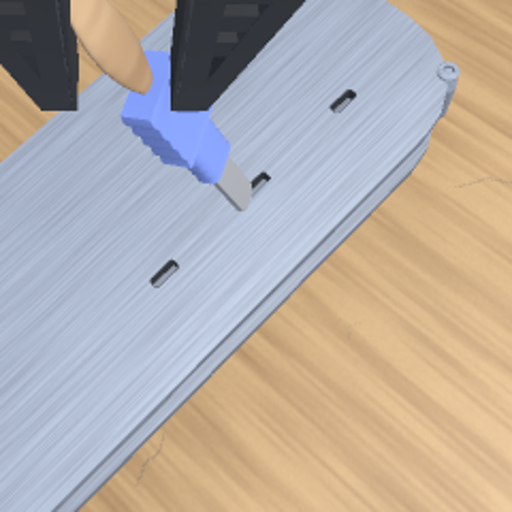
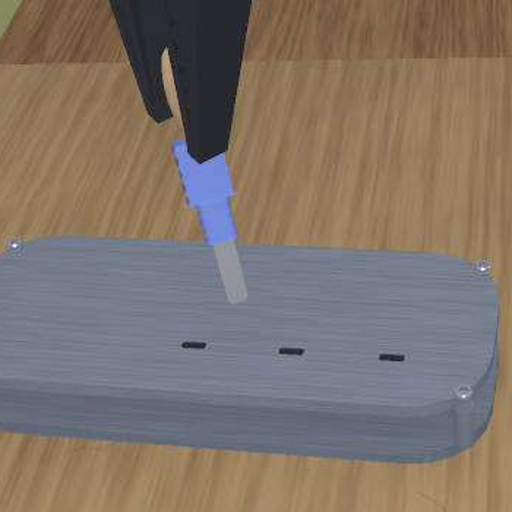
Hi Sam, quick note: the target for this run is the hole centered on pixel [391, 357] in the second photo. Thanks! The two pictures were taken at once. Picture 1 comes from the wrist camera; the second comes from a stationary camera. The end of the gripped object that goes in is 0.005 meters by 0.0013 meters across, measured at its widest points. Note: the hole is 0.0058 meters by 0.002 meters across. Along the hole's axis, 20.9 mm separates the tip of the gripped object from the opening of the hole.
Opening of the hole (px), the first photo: (343, 101)
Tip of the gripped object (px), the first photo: (247, 200)
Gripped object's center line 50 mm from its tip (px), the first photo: (111, 41)
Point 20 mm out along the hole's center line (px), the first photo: (350, 49)
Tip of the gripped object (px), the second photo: (239, 302)
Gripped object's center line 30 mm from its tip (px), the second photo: (206, 180)
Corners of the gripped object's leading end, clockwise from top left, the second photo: (231, 303), (246, 299), (246, 300), (232, 305)
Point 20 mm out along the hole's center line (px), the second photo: (386, 293)
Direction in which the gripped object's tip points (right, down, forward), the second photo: [0.20, 0.87, 0.45]
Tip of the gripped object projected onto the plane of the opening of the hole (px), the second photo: (251, 368)
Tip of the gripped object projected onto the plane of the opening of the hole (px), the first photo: (251, 238)
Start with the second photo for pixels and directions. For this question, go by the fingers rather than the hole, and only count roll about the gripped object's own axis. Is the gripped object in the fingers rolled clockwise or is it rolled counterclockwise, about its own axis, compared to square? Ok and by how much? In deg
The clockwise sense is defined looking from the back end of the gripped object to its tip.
Clockwise, 21°
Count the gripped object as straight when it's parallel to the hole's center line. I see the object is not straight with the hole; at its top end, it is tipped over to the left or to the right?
It is tipped to the left.
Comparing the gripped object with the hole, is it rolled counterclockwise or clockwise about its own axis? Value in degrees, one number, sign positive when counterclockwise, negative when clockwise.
27
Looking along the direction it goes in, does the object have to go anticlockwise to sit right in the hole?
No
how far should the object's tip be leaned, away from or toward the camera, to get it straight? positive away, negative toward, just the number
+15°
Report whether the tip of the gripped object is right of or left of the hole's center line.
Left
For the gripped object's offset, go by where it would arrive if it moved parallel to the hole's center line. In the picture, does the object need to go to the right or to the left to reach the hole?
It needs to go to the right.
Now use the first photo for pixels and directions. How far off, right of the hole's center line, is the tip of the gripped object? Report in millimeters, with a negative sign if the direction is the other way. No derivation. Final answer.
-16.2
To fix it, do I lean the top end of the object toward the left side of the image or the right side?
Right side
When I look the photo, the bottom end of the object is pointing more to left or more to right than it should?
right
